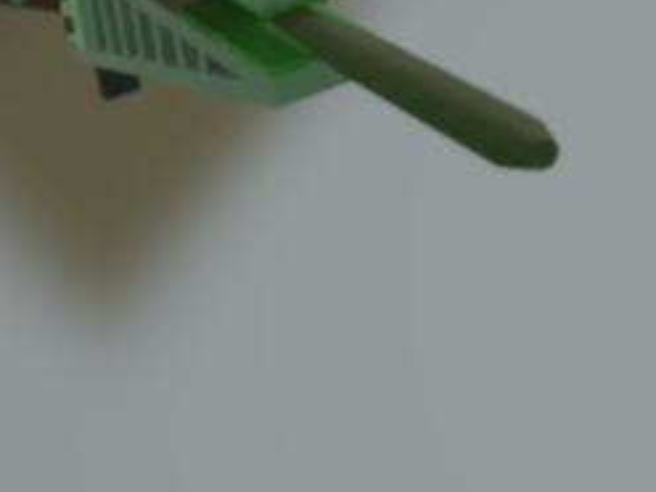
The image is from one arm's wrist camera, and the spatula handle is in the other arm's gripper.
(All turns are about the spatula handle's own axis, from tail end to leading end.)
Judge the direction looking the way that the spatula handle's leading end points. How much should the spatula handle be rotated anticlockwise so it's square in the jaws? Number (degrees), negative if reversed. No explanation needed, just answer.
-18.1

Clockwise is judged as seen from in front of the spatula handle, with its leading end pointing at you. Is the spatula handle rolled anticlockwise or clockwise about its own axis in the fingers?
Clockwise

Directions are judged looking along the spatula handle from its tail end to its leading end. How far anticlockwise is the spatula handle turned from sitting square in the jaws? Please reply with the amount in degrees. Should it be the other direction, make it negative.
18.1
